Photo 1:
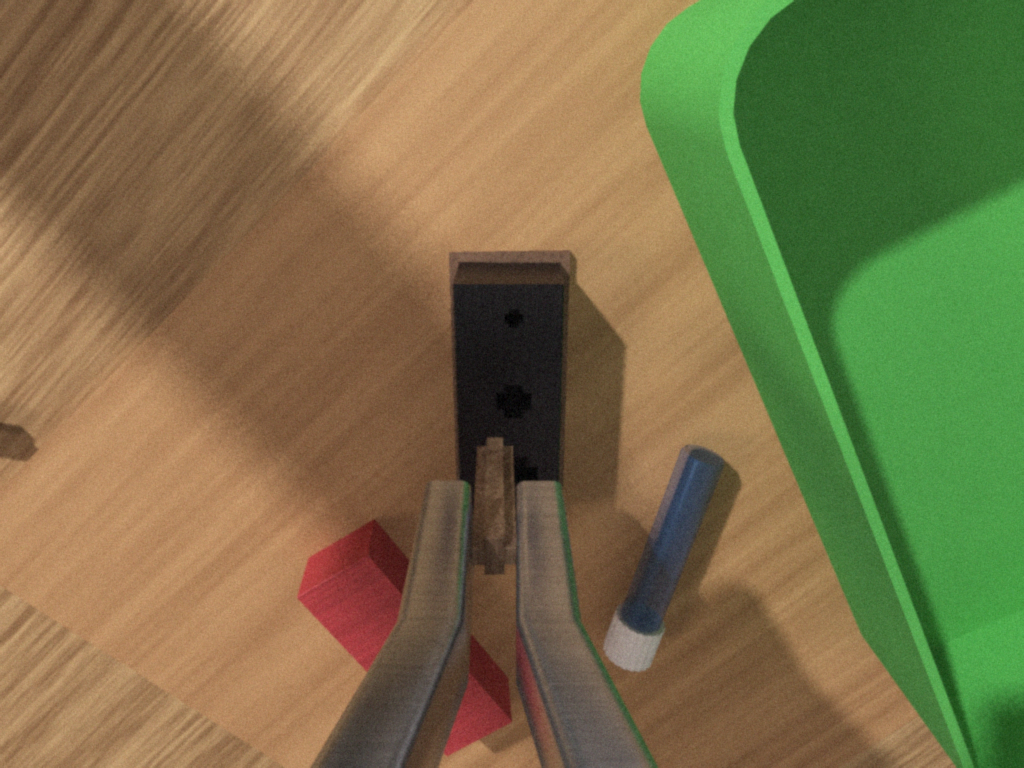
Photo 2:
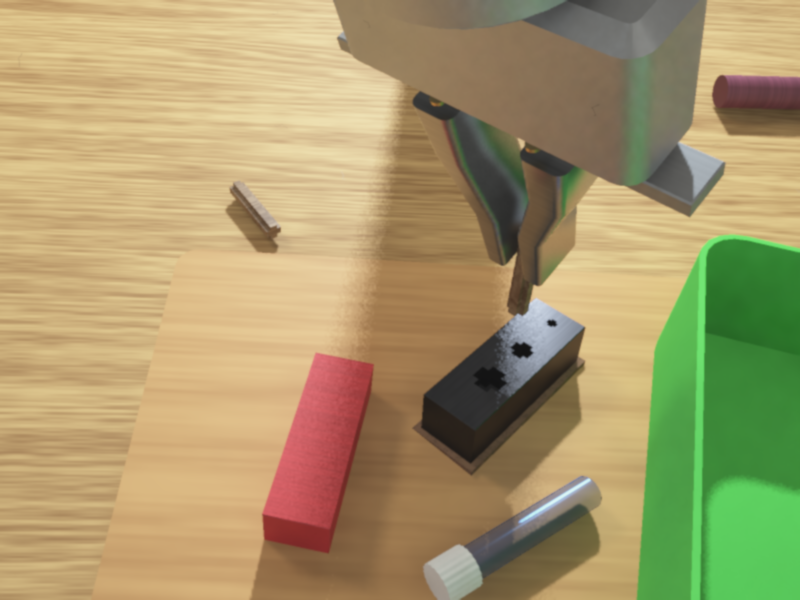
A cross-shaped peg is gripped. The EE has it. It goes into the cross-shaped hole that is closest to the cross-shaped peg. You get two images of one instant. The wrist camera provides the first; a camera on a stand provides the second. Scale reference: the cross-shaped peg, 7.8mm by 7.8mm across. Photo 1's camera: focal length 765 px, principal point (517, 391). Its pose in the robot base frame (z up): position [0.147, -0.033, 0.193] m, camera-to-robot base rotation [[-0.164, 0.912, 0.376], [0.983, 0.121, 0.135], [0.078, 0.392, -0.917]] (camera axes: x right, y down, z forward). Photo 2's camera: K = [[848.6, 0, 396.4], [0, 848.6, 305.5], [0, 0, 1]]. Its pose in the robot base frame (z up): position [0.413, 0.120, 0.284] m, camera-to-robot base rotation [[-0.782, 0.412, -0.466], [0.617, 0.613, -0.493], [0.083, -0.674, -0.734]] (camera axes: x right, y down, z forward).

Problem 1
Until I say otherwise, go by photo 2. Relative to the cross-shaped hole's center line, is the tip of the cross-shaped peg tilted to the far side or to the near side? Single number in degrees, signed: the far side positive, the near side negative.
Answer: 1

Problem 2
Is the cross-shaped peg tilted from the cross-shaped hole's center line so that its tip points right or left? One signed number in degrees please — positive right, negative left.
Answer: -1

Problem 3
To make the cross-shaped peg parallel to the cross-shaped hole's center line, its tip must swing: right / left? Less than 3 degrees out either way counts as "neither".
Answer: neither

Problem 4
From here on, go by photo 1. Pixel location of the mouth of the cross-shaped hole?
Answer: (513, 401)

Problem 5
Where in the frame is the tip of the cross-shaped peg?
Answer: (495, 453)

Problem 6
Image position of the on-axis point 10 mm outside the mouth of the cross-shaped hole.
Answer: (513, 419)

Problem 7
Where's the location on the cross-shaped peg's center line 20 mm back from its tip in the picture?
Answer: (494, 500)

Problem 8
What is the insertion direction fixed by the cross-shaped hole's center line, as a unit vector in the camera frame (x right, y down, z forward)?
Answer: [0.00, -0.39, 0.92]

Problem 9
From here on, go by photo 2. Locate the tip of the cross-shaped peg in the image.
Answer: (517, 309)

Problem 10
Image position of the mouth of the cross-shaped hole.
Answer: (521, 350)

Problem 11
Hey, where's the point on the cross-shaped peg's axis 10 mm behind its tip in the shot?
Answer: (520, 291)

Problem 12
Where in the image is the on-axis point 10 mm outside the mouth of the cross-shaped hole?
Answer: (525, 333)

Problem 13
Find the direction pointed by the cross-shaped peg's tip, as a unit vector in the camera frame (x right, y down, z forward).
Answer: [-0.04, 0.70, 0.71]

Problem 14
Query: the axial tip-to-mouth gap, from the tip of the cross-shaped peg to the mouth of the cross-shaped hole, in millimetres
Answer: 22.3

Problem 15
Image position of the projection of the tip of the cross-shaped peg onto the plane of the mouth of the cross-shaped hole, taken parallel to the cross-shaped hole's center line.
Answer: (510, 348)

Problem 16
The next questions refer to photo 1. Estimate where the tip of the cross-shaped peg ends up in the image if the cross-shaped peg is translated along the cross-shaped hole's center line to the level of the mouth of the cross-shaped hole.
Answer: (497, 410)
